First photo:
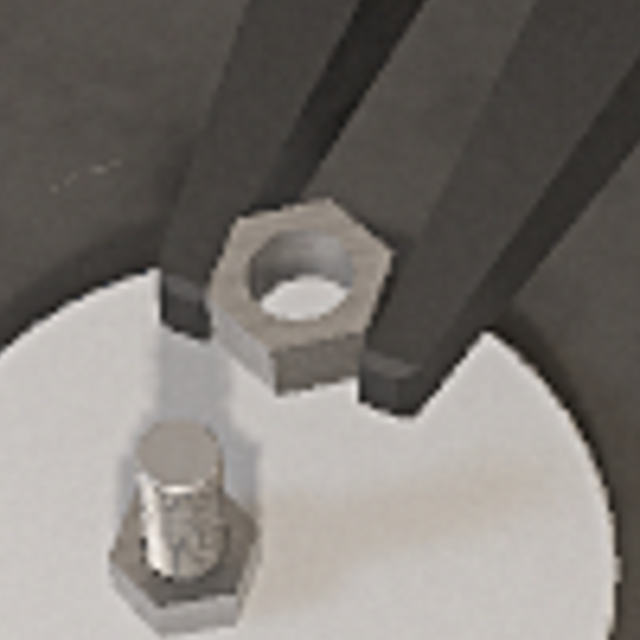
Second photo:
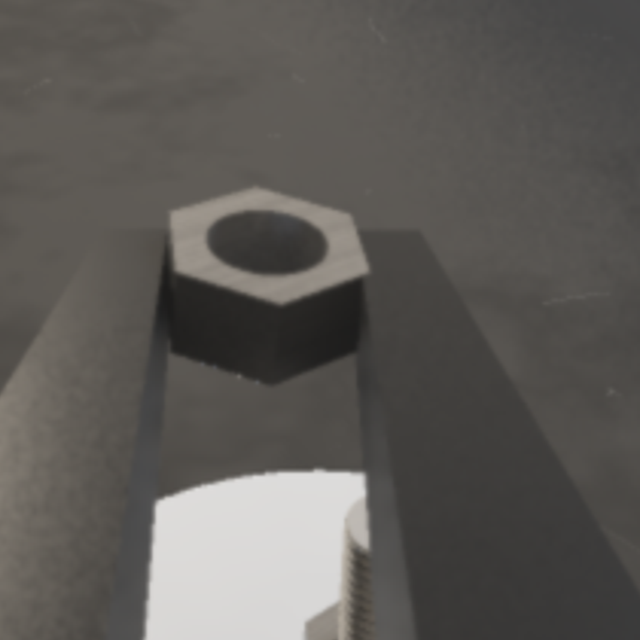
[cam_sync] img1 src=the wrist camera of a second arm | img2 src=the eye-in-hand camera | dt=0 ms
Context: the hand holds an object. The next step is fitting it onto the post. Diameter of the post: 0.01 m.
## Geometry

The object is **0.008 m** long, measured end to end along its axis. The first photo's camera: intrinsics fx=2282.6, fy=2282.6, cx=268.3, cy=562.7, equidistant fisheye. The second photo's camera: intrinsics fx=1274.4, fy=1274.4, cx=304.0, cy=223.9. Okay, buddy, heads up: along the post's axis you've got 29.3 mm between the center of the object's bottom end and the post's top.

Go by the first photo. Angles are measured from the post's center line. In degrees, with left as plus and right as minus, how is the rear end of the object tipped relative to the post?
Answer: +5°

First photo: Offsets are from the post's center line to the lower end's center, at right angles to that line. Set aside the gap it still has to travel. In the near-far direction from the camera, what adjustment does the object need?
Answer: Move it farther from the camera.

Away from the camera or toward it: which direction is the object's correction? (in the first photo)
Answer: Away from the camera.
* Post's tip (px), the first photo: (177, 452)
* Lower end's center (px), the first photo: (307, 322)
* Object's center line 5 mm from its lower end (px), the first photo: (302, 293)
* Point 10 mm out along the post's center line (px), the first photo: (174, 404)
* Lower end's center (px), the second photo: (259, 323)
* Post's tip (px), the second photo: (391, 522)
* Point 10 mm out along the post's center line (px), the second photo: (397, 452)
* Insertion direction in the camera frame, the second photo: [-0.02, 0.83, 0.56]
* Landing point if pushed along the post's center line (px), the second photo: (258, 550)
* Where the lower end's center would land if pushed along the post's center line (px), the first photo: (304, 472)

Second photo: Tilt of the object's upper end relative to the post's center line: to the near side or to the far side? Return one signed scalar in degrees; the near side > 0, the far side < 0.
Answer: -3
